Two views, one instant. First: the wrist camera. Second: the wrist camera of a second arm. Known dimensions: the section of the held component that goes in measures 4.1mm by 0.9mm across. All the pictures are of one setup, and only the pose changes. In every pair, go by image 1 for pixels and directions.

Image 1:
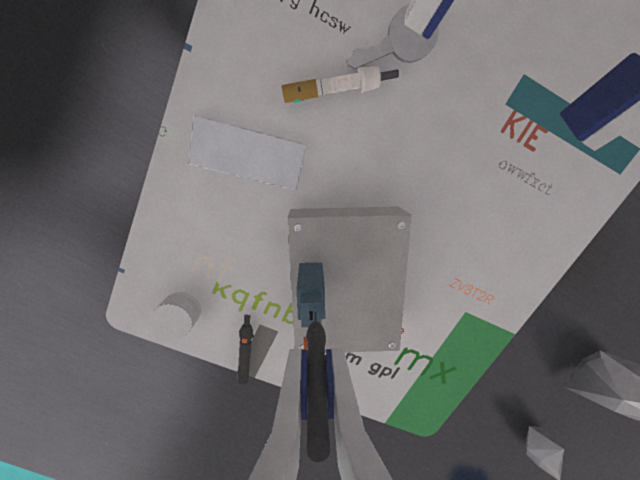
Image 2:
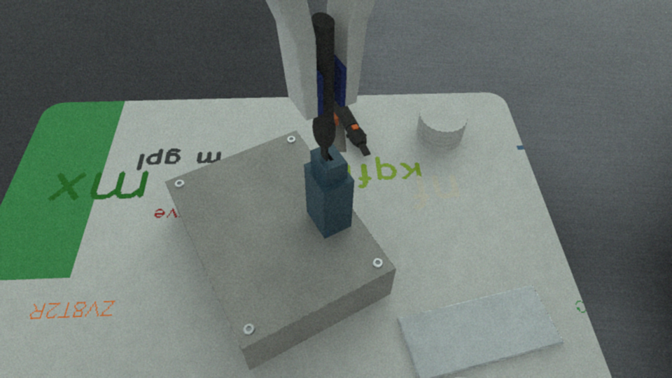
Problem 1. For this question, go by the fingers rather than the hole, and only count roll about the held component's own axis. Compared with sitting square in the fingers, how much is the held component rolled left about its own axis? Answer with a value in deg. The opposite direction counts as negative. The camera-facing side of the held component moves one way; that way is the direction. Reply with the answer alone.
0
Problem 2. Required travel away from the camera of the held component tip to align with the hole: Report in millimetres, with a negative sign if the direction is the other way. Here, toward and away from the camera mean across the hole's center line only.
0.0
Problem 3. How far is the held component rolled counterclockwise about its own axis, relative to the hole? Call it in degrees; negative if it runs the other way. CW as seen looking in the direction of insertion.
-1
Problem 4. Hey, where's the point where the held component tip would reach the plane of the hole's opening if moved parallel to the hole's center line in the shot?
[315, 315]
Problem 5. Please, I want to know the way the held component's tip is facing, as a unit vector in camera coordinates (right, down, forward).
[-0.03, -0.31, 0.95]
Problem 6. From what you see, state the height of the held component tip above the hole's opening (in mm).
0.2 mm

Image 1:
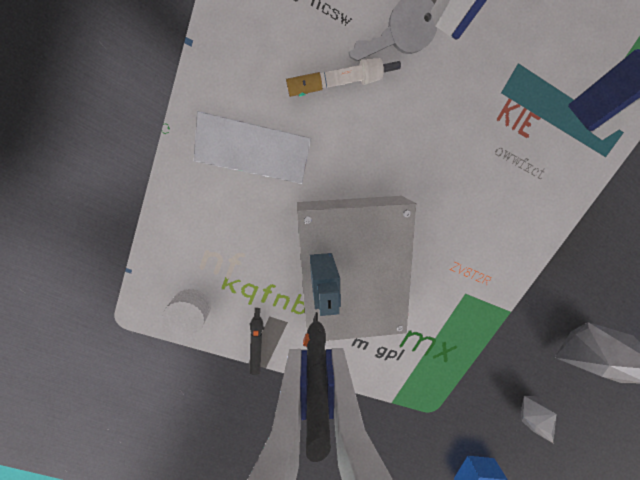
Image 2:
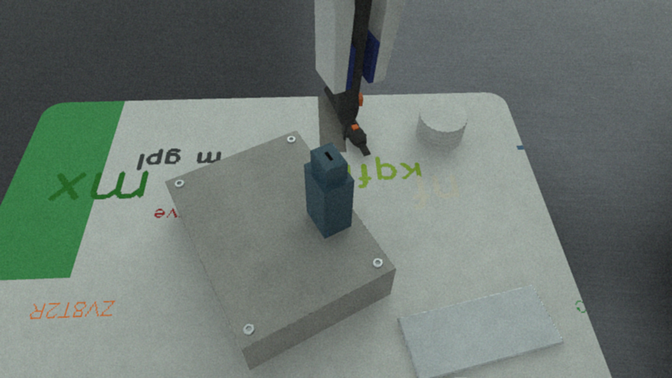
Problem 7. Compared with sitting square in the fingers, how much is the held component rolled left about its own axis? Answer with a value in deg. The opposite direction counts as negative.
-19
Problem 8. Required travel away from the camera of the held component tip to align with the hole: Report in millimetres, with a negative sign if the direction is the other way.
-0.7
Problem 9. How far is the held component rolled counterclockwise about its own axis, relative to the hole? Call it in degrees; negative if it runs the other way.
-21
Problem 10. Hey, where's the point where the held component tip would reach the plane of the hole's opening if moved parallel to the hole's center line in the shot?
[314, 308]
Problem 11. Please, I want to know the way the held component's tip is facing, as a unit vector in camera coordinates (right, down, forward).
[-0.03, -0.31, 0.95]
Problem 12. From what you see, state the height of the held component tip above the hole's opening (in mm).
5.7 mm

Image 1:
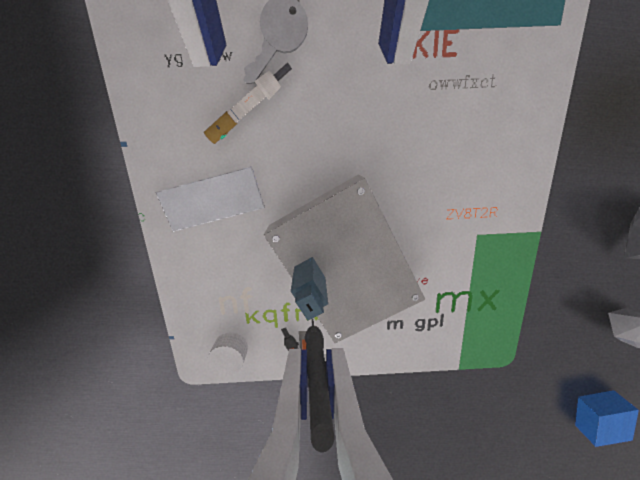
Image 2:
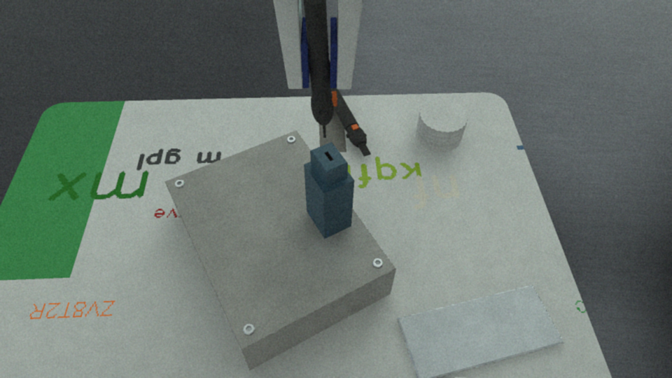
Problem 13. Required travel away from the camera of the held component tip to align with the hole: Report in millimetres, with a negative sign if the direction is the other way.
-0.2
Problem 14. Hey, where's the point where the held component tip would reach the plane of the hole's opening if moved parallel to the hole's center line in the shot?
[312, 307]
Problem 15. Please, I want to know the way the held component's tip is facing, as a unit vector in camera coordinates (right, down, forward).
[-0.07, -0.19, 0.98]
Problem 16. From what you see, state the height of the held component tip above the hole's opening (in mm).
11.9 mm

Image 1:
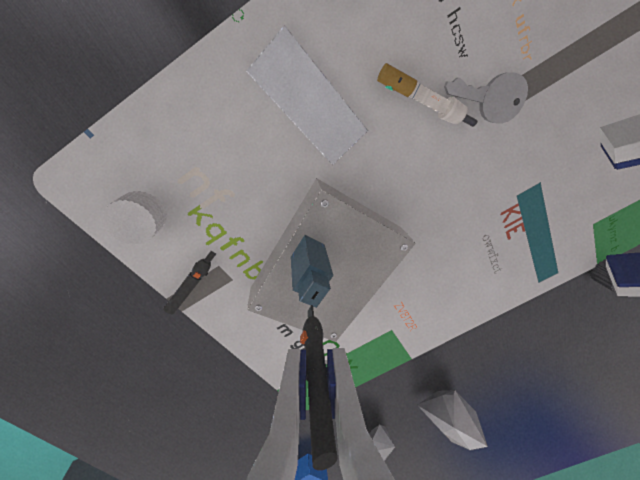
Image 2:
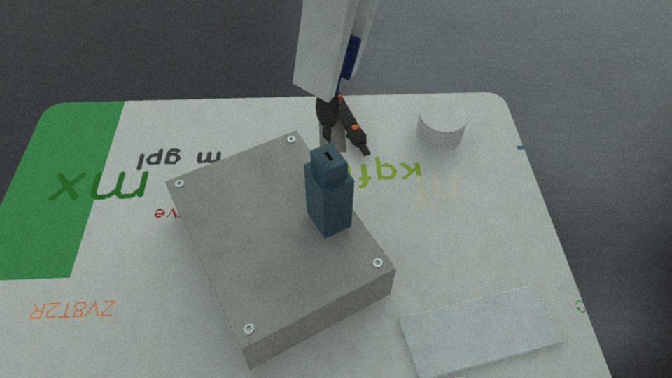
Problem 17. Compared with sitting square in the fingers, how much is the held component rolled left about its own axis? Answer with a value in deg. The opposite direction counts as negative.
-25
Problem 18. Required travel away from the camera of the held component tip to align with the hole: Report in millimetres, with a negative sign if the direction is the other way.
-2.2
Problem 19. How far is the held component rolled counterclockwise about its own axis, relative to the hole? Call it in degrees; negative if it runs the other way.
6
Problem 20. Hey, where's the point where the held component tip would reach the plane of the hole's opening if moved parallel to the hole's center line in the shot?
[309, 300]
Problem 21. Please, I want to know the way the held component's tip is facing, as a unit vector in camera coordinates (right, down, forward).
[-0.10, -0.44, 0.89]
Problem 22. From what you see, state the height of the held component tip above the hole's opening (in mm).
5.4 mm

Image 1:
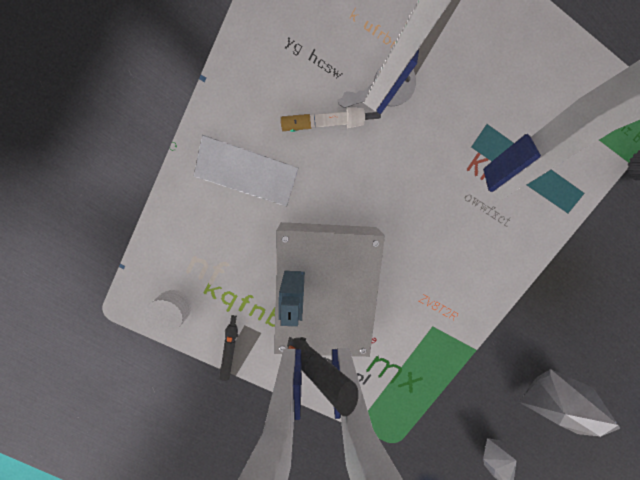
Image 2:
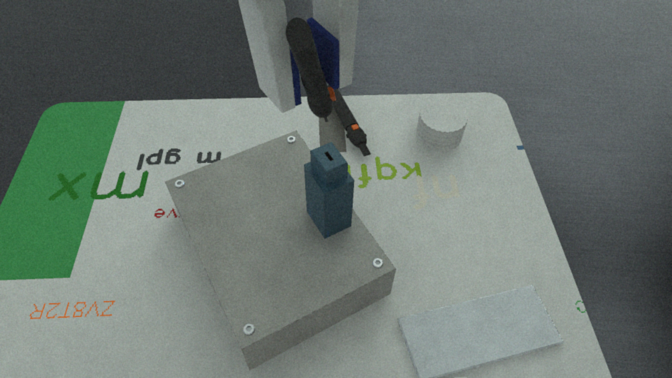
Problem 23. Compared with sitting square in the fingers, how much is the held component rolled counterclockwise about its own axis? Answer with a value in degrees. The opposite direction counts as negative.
-15
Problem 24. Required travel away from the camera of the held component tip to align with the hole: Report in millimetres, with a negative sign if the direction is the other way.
-0.1
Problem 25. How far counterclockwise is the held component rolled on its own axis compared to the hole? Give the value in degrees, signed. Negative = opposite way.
-15
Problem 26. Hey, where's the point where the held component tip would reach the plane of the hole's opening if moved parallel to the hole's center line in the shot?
[292, 316]
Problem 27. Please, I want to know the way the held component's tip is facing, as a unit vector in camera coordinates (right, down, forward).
[-0.36, 0.10, 0.93]
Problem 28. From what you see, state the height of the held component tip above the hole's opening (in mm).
20.6 mm

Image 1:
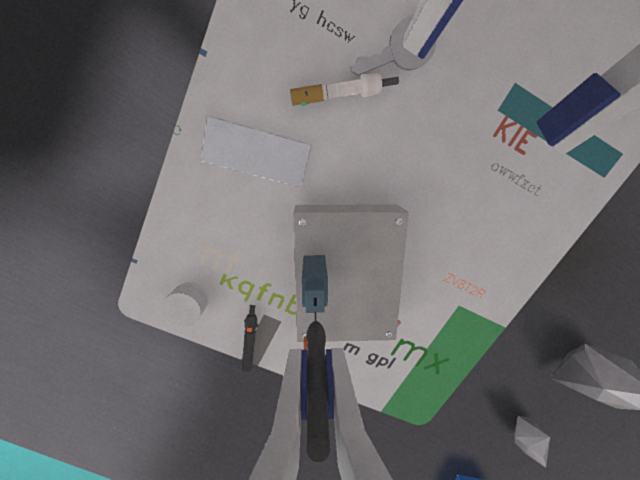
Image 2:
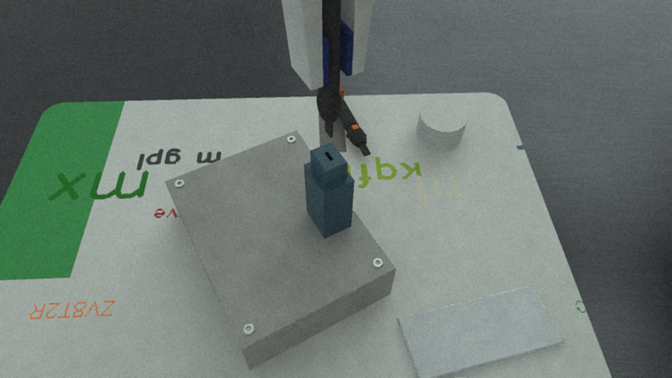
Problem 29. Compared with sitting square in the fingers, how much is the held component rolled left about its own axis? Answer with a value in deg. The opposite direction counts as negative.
0
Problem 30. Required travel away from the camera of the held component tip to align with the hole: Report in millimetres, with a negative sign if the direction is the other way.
0.0
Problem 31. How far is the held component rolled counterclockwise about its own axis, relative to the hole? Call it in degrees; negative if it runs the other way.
0
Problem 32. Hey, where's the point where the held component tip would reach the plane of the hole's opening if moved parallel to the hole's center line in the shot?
[315, 302]
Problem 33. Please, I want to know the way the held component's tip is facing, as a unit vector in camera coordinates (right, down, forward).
[-0.03, -0.31, 0.95]
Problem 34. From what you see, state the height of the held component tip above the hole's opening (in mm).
11.6 mm
